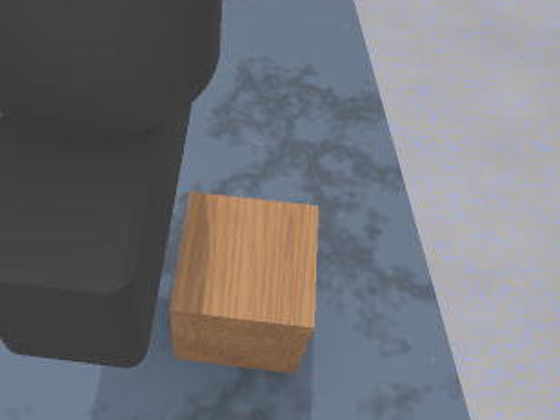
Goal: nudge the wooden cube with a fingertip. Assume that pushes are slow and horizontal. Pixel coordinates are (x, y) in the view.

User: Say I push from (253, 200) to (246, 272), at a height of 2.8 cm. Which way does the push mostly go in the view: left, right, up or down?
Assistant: down

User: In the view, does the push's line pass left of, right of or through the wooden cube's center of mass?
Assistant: Through it

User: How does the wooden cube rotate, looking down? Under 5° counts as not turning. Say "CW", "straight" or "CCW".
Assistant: straight
